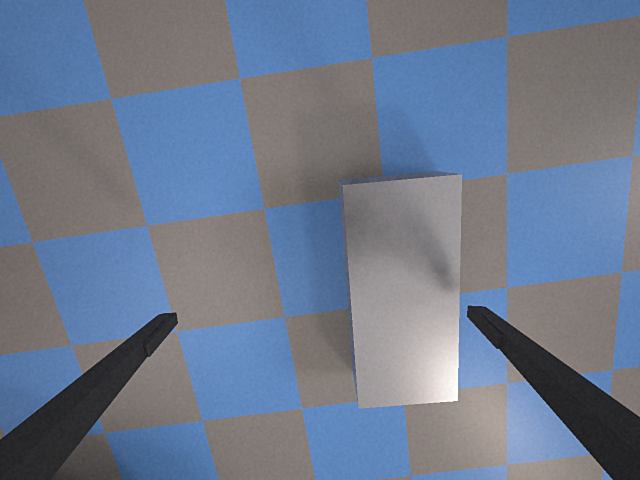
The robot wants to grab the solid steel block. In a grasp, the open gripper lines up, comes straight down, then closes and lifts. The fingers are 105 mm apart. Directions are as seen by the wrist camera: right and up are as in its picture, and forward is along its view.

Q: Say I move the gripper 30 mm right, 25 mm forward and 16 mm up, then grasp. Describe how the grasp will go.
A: It's held firmly, and lifts cleanly.

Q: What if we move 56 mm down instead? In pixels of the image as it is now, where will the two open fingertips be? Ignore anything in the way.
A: (177, 472) and (466, 465)

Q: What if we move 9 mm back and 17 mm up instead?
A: (165, 274) and (479, 267)

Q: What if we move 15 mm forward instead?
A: (193, 308) and (450, 302)
